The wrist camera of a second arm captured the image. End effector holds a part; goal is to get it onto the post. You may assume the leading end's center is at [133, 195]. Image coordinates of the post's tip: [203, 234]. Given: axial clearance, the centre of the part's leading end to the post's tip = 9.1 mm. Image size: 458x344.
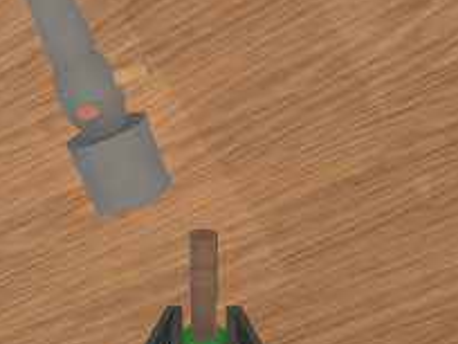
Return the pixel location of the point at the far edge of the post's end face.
[202, 228]
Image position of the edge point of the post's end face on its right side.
[217, 233]
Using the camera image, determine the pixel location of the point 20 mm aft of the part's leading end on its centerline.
[95, 106]
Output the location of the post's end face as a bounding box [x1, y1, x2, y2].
[189, 228, 217, 240]
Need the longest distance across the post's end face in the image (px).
28
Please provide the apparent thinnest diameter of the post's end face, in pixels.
11
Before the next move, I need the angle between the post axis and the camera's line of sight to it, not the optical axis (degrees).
67
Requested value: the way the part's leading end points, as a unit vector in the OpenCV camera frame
[0.32, 0.83, 0.45]
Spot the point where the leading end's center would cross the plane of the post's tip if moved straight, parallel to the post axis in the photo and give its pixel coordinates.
[136, 234]
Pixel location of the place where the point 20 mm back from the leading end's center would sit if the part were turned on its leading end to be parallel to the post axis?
[128, 100]
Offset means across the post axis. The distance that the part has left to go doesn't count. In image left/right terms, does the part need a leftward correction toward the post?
No
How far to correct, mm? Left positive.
-14.8 mm
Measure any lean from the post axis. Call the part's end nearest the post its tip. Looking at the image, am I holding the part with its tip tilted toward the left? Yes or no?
No
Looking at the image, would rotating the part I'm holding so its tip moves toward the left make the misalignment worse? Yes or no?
No
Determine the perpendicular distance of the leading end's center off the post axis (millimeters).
14.8
